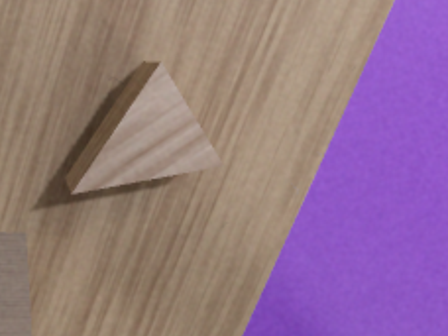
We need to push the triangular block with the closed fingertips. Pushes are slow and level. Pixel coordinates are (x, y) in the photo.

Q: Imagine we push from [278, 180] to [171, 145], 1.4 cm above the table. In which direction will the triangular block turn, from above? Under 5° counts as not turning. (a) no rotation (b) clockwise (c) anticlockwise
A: a
